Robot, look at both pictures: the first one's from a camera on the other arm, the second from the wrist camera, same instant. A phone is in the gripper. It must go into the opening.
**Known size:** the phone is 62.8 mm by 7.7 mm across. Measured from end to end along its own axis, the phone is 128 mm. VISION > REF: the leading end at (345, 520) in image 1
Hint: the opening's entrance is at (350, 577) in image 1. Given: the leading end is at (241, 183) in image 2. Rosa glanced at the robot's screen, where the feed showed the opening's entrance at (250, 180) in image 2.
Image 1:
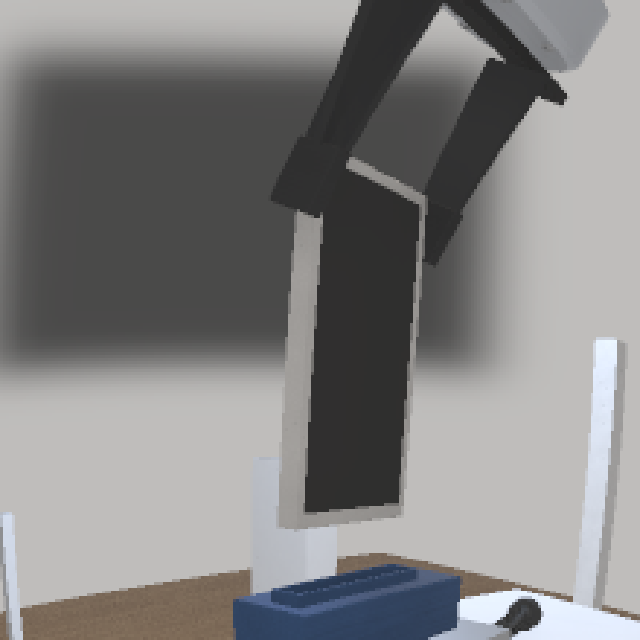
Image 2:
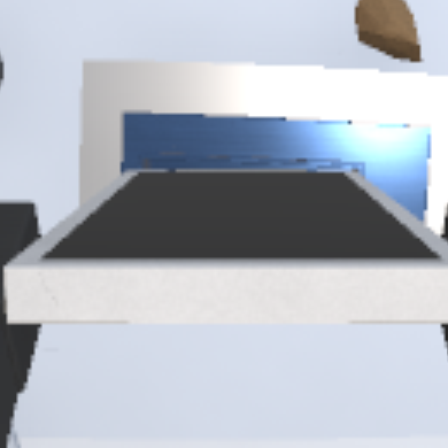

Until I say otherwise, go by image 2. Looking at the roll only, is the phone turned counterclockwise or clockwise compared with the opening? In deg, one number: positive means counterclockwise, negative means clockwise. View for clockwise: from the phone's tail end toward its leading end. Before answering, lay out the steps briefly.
Across its leading end, its midline runs from (127, 183) to (354, 183)
Matched to the opening, that would run from (127, 179) to (354, 188)
So it's rolled about 2° counterclockwise
Answer: 2
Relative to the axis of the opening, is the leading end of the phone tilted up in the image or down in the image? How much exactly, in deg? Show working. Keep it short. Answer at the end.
Leading end at (241, 183)
50 mm back along its center line: (241, 209)
If it were straight, that would be at (241, 201)
The difference has a component of 8.1 px down in the image
At about 4.56 px/mm, that's 8.1 / 4.56 = 1.8 mm
Its tail end leans asin(1.8 / 50) = 2° that way, so its leading end points up in the image
Answer: up, 2°
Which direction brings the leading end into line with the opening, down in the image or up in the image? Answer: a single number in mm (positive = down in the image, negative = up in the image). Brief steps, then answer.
Leading end at (241, 183), opening at (250, 180)
Gap along the axis ≈ 20.9 mm
Pushed straight in, it lands at (241, 177)
Its miss has a component of 2.2 px up in the image
Scale that way ≈ 3.32 px/mm
Offset = 2.2 / 3.32 = 0.7 mm
Answer: 0.7
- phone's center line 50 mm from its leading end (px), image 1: (355, 380)
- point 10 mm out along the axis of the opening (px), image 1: (351, 550)
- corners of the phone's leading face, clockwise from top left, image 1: (277, 527), (386, 513), (402, 516), (295, 530)
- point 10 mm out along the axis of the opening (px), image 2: (251, 182)
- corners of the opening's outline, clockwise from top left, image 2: (143, 159), (359, 168), (357, 201), (142, 192)
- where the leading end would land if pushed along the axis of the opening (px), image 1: (344, 578)
